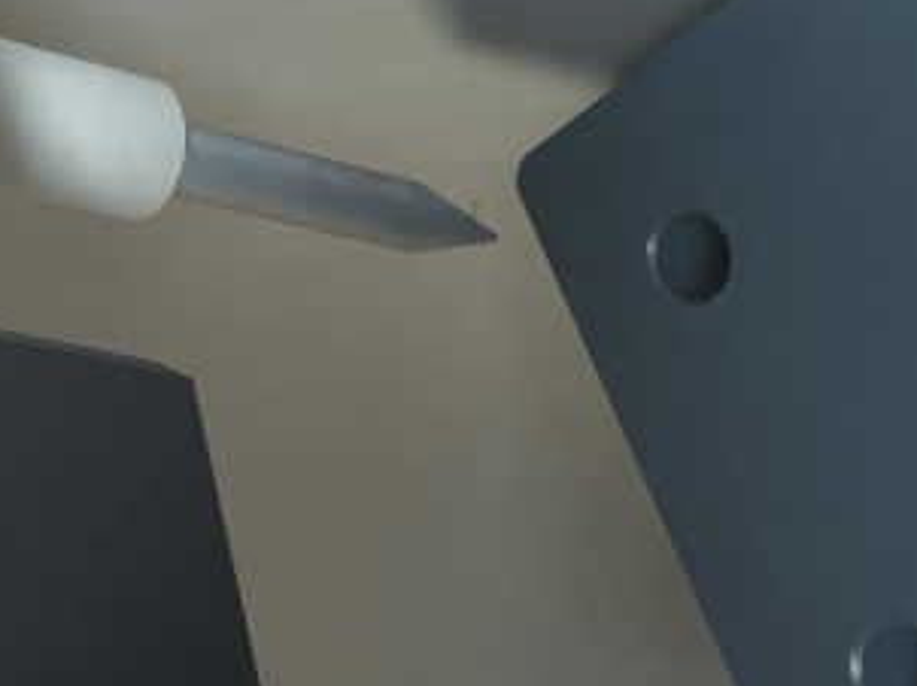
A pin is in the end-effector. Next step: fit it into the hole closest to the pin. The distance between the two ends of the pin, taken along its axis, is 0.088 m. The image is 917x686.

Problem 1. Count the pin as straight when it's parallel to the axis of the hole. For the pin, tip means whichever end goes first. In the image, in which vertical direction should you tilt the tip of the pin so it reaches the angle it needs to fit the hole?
Up
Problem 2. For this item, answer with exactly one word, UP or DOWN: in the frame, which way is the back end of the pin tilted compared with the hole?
UP
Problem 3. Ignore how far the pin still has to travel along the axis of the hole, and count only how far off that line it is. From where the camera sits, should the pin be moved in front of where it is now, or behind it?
in front
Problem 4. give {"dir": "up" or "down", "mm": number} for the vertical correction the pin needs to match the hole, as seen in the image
{"dir": "up", "mm": 2}
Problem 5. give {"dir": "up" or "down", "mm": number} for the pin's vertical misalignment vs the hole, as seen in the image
{"dir": "down", "mm": 2}
